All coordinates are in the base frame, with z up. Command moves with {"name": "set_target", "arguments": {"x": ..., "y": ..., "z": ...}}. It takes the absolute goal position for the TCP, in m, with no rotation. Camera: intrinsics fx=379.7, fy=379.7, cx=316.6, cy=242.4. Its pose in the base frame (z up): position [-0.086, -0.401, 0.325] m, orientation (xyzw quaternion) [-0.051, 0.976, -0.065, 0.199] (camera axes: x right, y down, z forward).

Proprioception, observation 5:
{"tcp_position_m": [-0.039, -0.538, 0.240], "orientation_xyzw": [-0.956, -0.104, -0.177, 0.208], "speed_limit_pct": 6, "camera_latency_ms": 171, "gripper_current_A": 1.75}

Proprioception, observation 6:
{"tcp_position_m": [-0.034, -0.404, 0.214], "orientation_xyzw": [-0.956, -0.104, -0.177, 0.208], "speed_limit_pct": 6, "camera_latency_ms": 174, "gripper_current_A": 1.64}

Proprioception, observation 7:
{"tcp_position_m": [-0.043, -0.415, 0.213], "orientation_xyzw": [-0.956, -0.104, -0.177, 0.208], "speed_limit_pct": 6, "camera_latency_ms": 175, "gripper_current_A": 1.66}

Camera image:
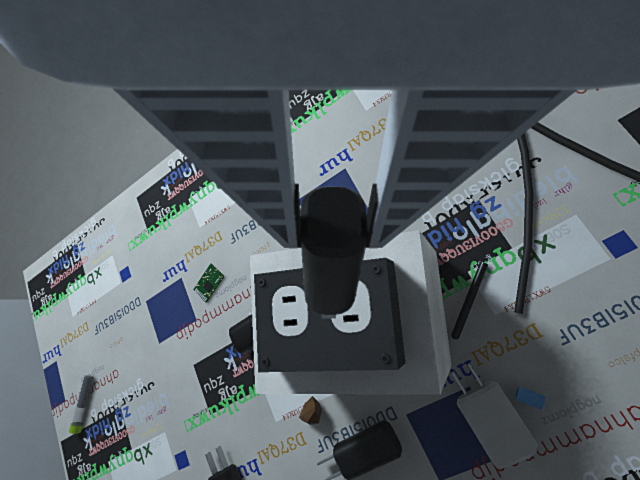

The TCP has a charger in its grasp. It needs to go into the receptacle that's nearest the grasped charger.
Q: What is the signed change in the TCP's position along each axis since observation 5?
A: [-0.004, 0.123, -0.027]
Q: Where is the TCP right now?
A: [-0.043, -0.415, 0.213]
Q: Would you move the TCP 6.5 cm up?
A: {"name": "set_target", "arguments": {"x": -0.043, "y": -0.415, "z": 0.278}}
